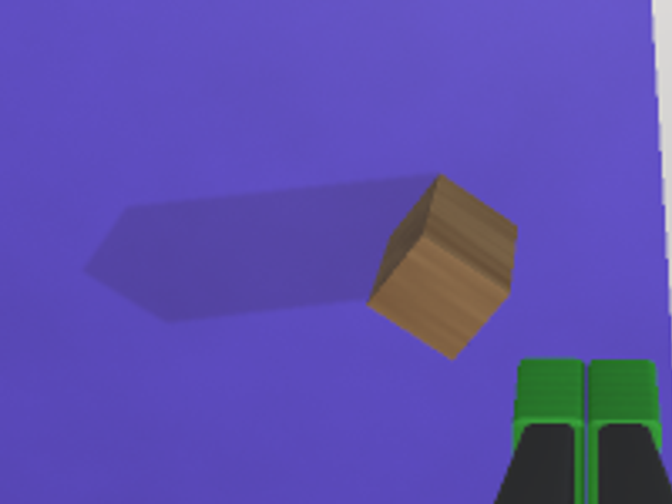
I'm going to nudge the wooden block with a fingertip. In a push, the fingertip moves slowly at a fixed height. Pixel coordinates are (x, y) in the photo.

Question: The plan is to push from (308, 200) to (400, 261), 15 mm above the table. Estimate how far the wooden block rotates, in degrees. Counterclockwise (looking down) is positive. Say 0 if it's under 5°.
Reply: 36
